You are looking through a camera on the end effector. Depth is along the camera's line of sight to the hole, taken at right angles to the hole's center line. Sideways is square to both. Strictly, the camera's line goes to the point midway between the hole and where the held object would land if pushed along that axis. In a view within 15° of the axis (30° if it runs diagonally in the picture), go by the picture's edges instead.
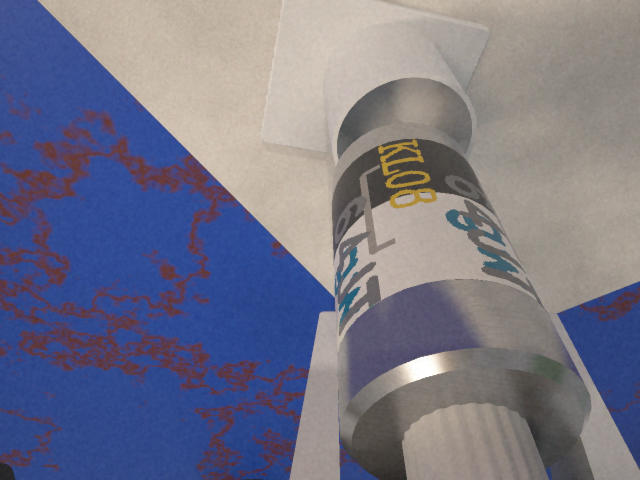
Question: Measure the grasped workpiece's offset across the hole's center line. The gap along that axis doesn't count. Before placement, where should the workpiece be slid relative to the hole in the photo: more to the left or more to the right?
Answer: It should be slid more to the right.

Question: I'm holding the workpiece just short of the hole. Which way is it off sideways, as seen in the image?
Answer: Left.

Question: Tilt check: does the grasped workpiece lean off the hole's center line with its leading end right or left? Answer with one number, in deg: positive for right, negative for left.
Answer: 1

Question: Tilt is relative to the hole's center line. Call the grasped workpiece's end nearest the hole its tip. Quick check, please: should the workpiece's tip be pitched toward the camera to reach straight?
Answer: Yes

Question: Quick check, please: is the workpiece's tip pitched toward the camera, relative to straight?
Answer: No
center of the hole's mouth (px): (404, 142)
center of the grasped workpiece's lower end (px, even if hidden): (399, 183)
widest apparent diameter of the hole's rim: 140 px
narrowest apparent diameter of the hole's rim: 114 px
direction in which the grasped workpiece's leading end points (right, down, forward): [0.00, -0.60, 0.80]
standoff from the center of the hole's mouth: 21 mm
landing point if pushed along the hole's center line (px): (387, 147)
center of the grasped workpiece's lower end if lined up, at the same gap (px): (417, 178)
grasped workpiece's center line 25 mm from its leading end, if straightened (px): (416, 237)
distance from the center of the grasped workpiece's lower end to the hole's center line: 6 mm
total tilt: 6°
